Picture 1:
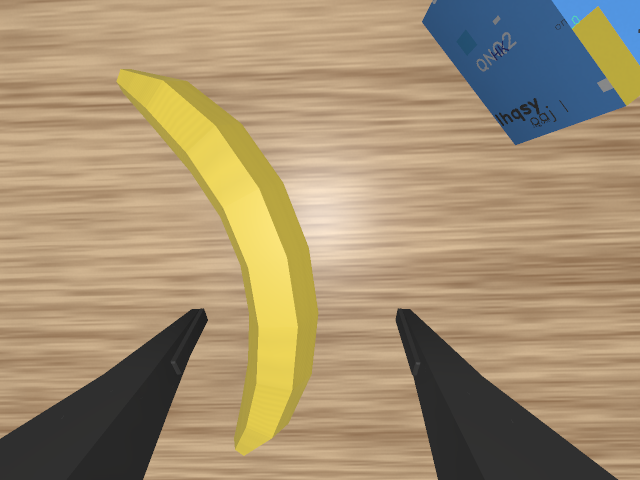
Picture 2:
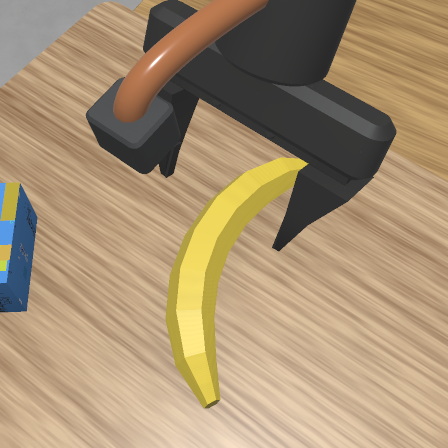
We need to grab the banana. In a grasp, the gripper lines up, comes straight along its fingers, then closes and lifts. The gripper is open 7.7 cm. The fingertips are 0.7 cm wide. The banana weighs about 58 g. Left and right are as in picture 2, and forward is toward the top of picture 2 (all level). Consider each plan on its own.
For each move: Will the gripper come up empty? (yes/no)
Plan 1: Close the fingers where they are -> no
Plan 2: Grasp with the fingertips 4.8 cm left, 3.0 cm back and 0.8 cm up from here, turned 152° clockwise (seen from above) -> yes
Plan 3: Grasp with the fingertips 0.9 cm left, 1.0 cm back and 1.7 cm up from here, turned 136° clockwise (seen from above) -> yes
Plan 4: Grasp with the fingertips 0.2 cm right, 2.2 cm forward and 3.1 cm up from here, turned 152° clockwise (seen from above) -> yes
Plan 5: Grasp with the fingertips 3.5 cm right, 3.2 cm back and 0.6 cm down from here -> yes
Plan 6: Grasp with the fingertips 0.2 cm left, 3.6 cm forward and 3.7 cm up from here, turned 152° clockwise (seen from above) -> yes
